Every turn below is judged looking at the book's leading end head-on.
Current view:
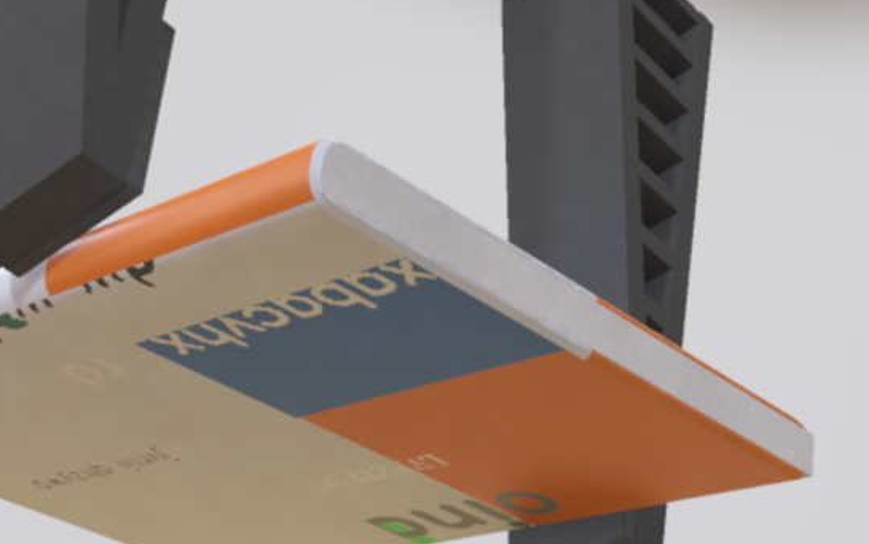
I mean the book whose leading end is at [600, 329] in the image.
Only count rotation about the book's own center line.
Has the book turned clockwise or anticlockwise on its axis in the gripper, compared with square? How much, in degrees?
Anticlockwise, 8.2°

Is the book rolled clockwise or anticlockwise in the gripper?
Anticlockwise
